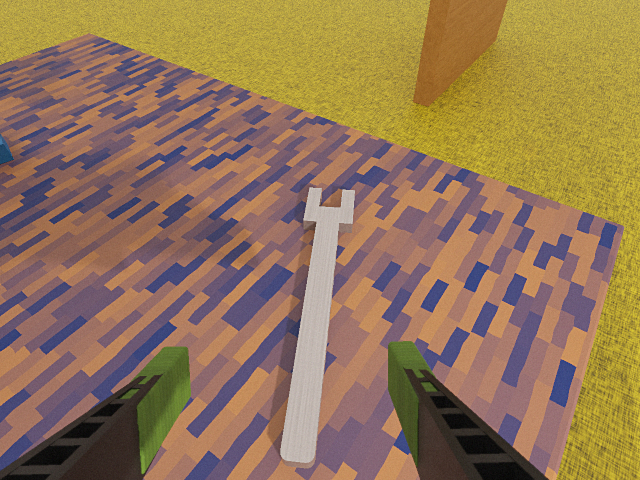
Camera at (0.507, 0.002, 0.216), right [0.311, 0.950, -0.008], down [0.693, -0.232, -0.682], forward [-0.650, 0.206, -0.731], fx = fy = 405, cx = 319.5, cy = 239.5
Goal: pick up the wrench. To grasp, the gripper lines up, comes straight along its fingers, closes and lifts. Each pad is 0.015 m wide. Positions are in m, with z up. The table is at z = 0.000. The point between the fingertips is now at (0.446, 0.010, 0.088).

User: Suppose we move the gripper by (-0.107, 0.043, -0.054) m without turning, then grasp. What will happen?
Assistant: The fingers miss it, and close on air.
